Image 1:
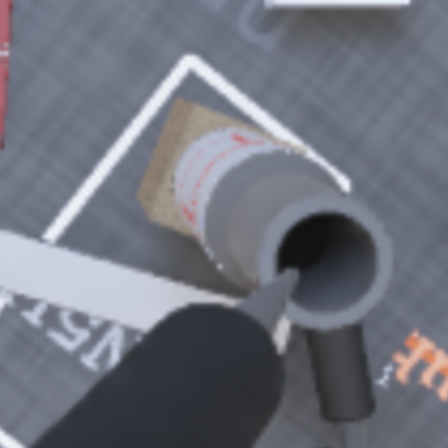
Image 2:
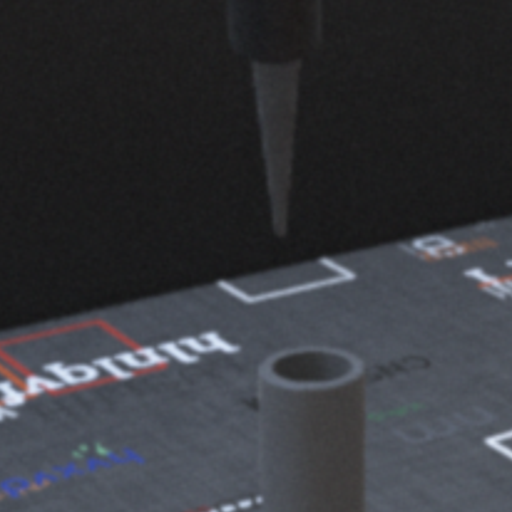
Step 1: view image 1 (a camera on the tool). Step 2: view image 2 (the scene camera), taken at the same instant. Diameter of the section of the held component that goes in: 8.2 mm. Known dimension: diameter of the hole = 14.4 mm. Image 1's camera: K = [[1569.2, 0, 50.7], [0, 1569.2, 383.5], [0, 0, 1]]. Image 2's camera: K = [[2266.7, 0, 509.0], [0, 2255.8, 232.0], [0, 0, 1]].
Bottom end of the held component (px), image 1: [291, 274]
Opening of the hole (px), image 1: [326, 263]
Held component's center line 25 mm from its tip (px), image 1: [246, 330]
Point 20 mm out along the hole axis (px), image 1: [351, 283]
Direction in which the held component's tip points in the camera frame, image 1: [0.33, -0.30, 0.89]
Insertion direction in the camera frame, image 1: [0.01, -0.20, 0.98]
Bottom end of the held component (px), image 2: [280, 232]
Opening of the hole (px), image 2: [312, 366]
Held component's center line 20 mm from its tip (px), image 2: [277, 139]
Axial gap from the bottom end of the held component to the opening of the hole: 28.1 mm
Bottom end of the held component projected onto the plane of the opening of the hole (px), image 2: [282, 383]
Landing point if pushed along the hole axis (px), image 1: [263, 246]

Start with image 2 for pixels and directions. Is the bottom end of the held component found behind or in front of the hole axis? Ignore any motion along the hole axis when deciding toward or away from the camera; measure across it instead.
In front

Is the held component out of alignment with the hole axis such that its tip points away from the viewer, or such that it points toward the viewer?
Away

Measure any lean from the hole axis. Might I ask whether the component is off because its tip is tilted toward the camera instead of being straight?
No

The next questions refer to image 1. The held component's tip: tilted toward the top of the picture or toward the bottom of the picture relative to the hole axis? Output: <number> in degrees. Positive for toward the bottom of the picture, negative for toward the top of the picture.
-6.5

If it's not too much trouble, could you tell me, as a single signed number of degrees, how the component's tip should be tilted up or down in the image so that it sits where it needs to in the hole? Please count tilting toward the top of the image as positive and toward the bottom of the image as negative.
-6.5°
